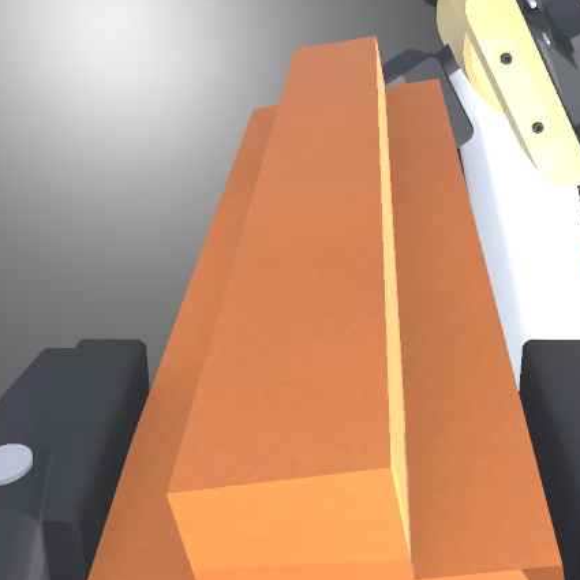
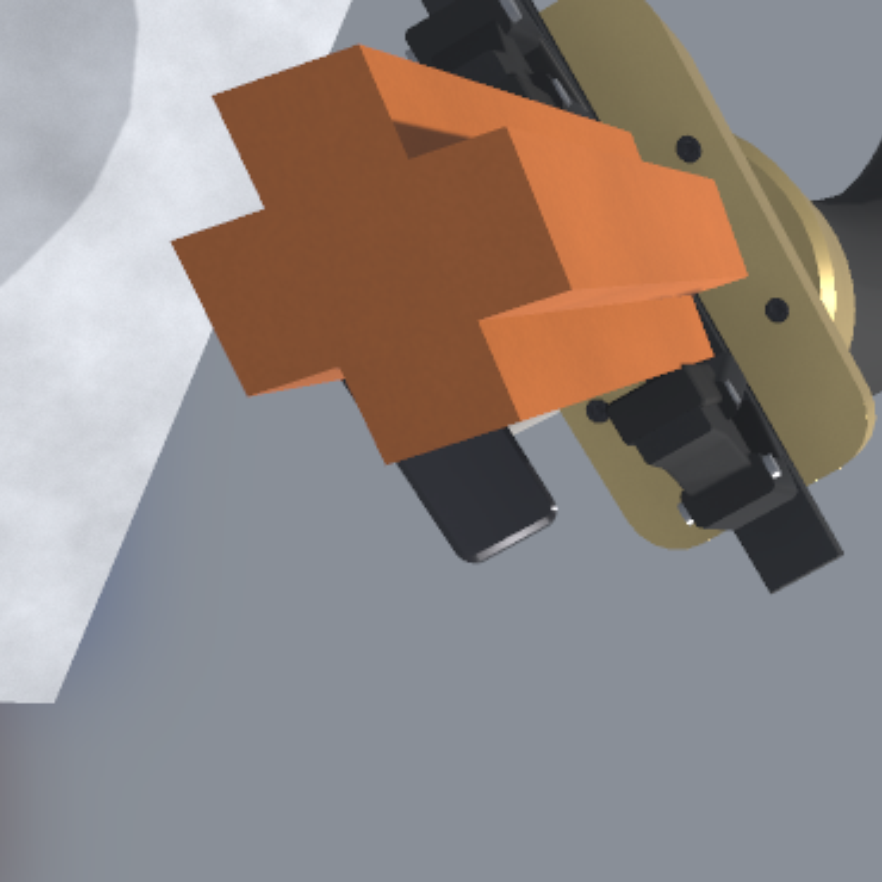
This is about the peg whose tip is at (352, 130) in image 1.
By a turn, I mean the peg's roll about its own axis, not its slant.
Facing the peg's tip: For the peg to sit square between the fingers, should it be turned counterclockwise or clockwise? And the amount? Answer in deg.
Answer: 11° counterclockwise
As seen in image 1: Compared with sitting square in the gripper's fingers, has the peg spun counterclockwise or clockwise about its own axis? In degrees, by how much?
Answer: 11° counterclockwise
